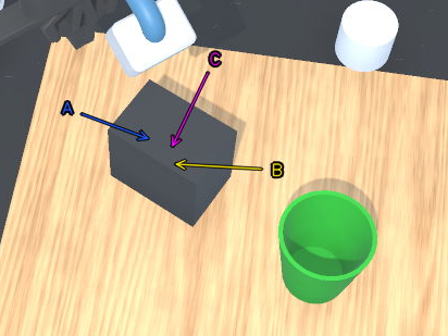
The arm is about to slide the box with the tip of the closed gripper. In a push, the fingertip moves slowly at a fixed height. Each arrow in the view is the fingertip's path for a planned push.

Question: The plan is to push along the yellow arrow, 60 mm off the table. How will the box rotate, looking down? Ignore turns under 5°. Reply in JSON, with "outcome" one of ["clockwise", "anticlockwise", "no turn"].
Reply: {"outcome": "clockwise"}
